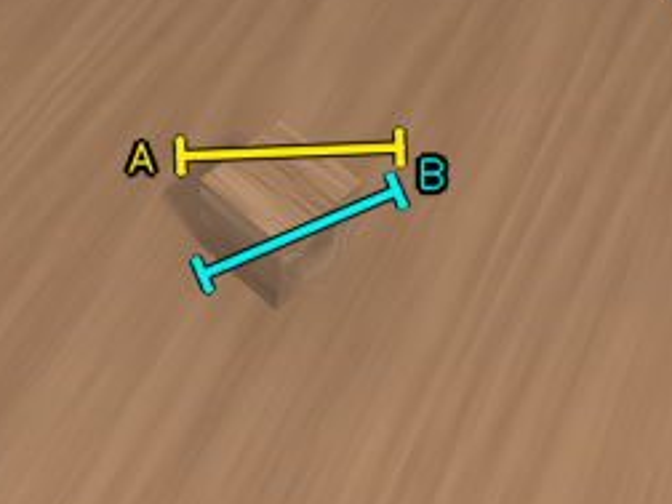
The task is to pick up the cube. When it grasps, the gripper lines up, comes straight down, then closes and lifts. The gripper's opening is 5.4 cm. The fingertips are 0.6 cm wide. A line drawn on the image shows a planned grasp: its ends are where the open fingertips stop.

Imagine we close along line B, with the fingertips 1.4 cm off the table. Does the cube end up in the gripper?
Yes
